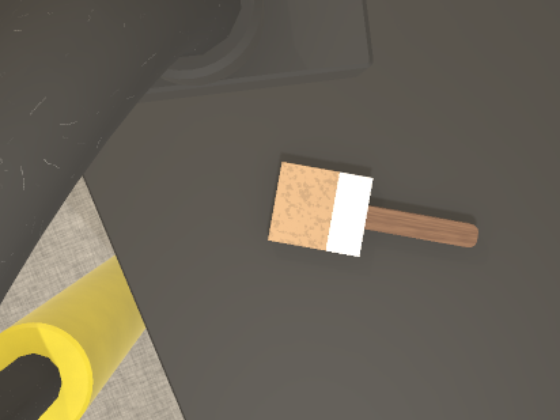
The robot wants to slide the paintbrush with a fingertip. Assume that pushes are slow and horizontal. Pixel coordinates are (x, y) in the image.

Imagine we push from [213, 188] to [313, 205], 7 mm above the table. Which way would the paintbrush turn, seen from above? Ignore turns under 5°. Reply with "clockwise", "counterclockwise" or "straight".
straight
